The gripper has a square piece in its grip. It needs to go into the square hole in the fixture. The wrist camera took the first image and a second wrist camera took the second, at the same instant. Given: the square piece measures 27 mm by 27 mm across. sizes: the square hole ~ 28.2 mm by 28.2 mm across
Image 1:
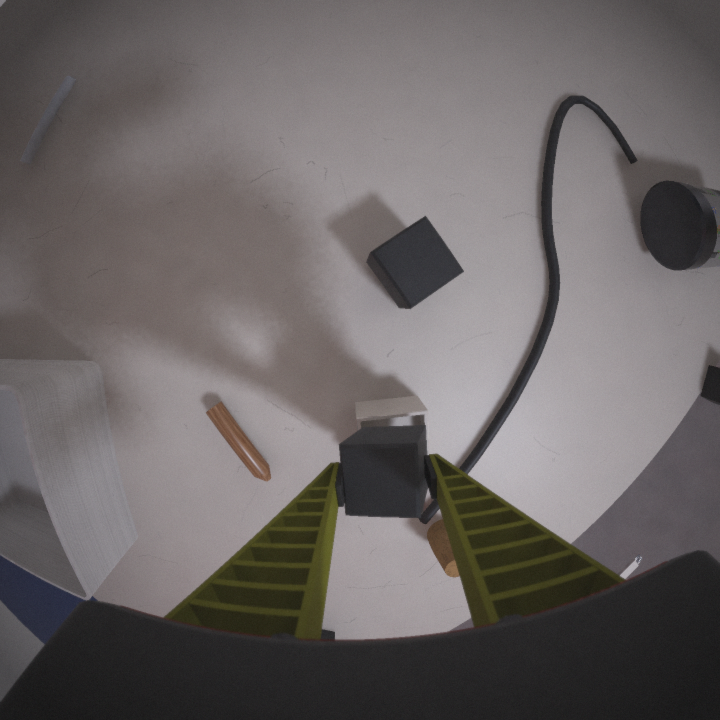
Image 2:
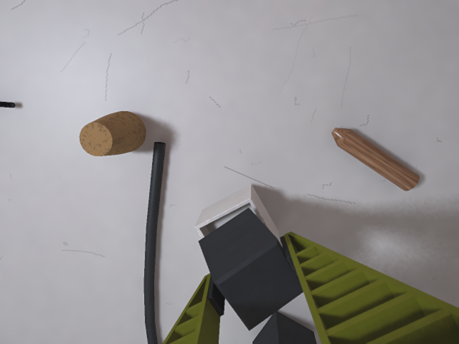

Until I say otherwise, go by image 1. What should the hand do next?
Swing the square piece's back end 14° to the right and 14° further from the camera, pivoting on its leading end. Shift the square piece 0.8 mm nearer to the camera. Then guide it straight in.

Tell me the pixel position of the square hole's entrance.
(394, 447)

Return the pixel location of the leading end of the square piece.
(396, 456)

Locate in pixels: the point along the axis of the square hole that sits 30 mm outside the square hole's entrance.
(404, 479)

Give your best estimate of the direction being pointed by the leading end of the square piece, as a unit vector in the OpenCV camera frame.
[0.27, -0.02, 0.96]

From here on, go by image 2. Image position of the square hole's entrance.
(238, 239)

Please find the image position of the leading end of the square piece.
(237, 244)

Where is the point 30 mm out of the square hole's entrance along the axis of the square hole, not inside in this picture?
(234, 273)

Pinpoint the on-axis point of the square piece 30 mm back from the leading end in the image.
(260, 282)

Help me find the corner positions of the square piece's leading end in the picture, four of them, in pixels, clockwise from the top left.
(201, 240), (246, 209), (270, 248), (227, 277)

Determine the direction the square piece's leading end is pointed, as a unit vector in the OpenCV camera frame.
[-0.27, -0.23, 0.93]

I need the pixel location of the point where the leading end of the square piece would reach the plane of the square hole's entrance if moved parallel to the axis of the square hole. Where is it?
(237, 237)

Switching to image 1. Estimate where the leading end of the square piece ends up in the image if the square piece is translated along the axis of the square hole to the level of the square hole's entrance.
(394, 449)

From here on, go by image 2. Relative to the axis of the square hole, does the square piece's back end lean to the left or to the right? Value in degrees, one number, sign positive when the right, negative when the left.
20

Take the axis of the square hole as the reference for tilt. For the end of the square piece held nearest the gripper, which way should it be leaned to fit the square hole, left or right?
left
